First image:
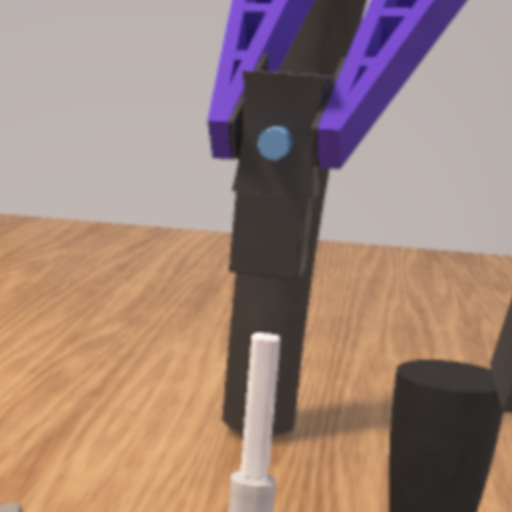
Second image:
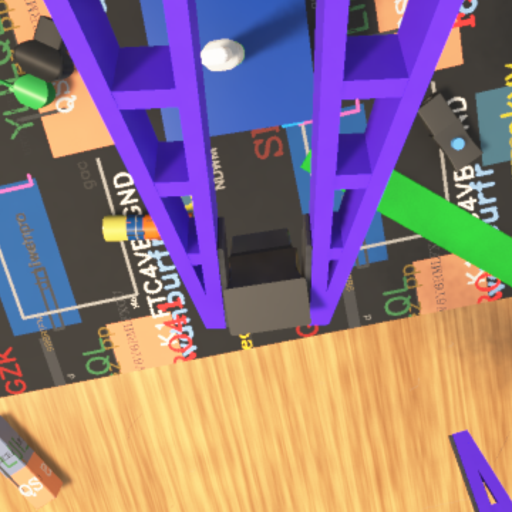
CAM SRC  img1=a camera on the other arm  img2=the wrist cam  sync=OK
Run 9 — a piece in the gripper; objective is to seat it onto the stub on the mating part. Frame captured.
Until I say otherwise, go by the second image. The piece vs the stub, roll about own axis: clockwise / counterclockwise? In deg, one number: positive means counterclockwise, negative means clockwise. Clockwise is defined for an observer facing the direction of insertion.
0
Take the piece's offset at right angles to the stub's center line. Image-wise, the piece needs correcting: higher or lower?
Higher
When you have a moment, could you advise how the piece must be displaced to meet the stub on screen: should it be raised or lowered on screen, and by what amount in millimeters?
Raised, 47.8 mm
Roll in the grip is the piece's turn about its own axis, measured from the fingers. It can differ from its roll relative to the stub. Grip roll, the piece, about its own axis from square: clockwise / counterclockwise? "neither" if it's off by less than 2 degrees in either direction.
counterclockwise
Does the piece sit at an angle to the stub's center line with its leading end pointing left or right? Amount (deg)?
left, 1 degree
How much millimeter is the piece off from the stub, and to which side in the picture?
13.7 mm to the right
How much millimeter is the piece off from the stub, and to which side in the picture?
13.7 mm to the right
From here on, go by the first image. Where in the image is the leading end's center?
x=266, y=271
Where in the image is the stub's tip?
x=266, y=335
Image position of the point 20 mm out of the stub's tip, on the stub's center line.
x=273, y=261
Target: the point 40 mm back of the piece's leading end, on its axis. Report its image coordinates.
x=287, y=75
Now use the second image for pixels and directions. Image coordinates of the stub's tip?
x=213, y=56
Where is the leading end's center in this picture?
x=262, y=254
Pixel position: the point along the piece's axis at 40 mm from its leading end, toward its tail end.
x=267, y=306
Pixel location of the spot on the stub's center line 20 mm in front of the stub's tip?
x=208, y=56
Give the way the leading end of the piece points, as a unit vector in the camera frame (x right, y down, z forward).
[0.00, -0.35, 0.94]
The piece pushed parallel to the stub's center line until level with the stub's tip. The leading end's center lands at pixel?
x=262, y=228
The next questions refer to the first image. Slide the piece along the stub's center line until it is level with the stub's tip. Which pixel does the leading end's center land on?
x=256, y=393
